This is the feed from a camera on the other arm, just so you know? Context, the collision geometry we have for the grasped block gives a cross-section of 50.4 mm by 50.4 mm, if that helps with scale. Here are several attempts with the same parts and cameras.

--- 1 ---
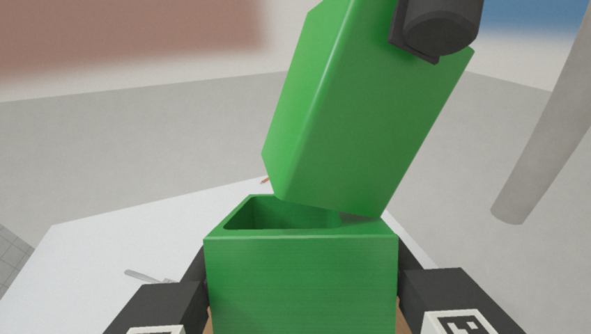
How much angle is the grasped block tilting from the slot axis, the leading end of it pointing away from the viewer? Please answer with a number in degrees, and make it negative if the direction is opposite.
10
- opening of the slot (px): x=287, y=208
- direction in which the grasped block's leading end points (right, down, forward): [-0.35, 0.89, 0.30]

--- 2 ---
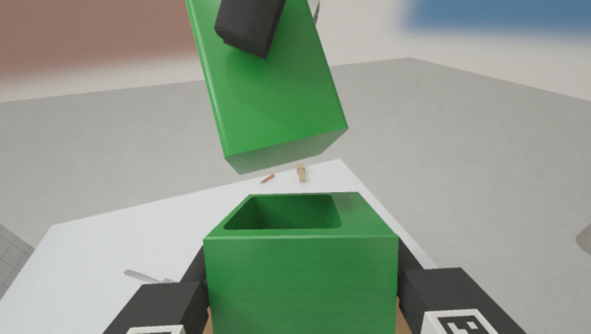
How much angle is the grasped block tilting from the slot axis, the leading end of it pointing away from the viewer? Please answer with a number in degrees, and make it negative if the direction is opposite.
-16
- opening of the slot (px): x=287, y=208
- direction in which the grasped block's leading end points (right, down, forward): [0.27, 0.96, -0.11]

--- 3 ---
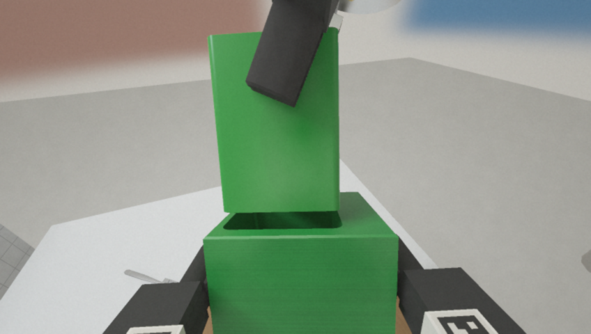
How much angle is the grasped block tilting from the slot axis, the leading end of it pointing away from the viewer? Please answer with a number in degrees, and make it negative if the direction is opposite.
0
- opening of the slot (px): x=287, y=208
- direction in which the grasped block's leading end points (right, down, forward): [0.04, 0.99, 0.15]

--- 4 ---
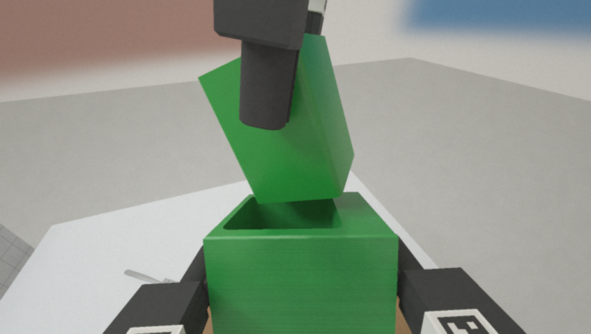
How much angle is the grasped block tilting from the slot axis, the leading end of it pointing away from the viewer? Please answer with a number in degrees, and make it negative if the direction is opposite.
14
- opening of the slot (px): x=287, y=208
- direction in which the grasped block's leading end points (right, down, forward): [0.32, 0.87, 0.37]

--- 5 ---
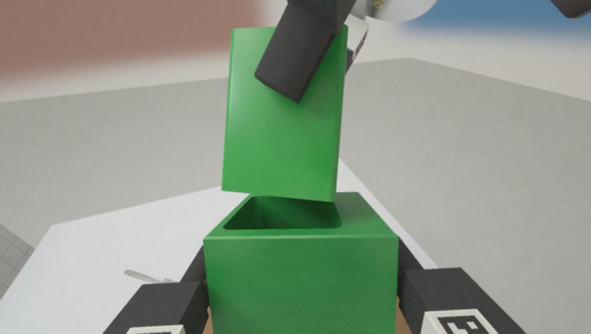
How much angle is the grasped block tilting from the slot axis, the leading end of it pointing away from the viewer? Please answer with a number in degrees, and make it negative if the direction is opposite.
-7
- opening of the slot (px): x=287, y=208
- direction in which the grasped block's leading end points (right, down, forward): [-0.07, 1.00, 0.02]

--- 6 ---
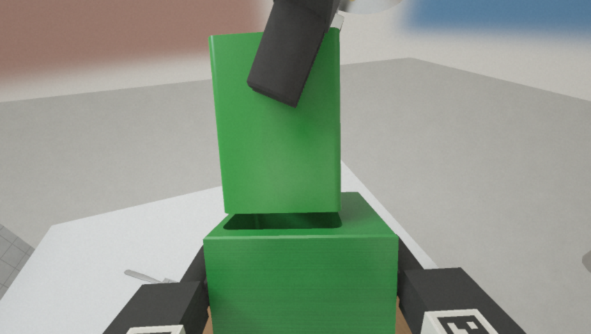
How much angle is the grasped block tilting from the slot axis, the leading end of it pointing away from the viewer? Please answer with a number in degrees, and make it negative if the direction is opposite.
0
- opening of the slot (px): x=287, y=208
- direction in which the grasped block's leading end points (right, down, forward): [0.04, 0.99, 0.15]

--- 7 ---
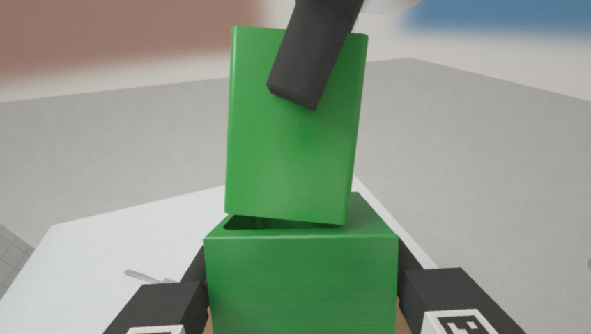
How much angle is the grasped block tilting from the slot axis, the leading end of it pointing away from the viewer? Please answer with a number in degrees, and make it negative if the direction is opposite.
-1
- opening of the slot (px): x=287, y=208
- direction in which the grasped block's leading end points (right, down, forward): [-0.08, 0.99, 0.12]

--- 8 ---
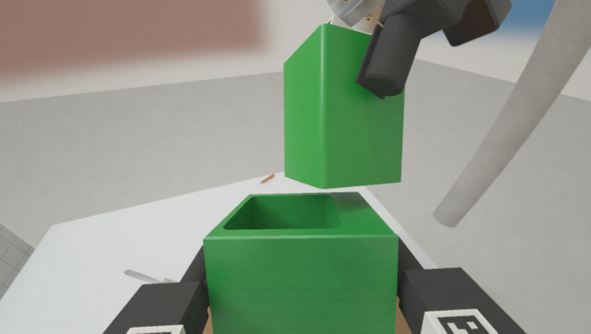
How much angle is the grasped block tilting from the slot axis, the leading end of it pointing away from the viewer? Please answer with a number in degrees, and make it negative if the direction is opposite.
-3
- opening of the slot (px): x=287, y=208
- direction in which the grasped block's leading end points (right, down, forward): [0.00, 1.00, 0.10]
